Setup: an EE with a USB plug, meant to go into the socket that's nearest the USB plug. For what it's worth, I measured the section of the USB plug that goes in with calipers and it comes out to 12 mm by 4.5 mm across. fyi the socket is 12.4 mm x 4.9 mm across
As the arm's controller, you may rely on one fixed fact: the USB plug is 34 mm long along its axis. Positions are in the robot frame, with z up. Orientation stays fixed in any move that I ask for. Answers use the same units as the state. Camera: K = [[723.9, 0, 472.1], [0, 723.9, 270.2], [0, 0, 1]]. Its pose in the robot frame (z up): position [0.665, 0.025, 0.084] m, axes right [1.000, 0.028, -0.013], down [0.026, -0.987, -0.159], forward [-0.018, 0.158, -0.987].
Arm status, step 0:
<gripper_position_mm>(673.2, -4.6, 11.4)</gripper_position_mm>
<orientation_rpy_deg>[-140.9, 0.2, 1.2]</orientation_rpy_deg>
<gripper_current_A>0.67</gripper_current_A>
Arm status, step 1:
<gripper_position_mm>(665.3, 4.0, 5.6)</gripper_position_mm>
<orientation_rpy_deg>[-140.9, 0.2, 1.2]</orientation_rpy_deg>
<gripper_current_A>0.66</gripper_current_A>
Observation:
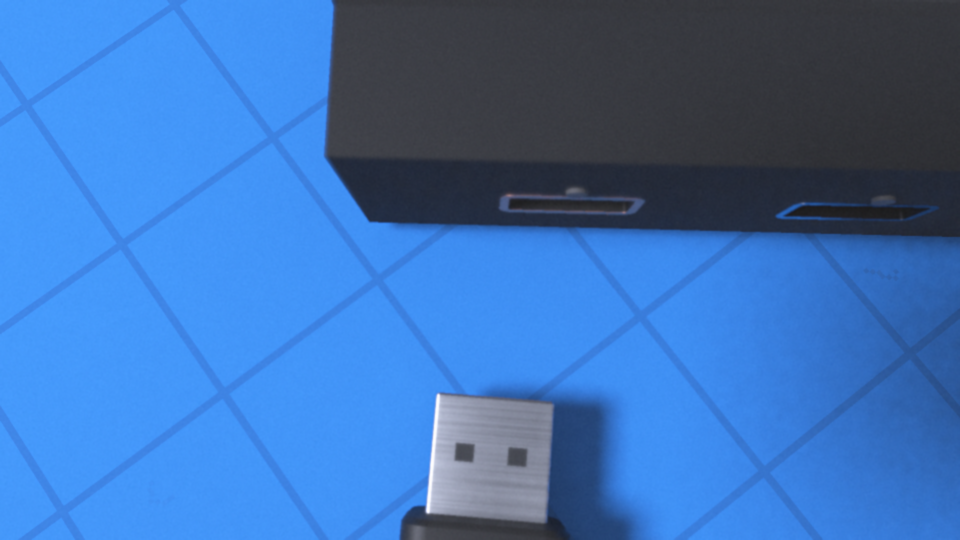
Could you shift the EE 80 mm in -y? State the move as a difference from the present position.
(0.0, -80.0, 0.0)
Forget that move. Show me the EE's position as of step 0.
(673.2, -4.6, 11.4)
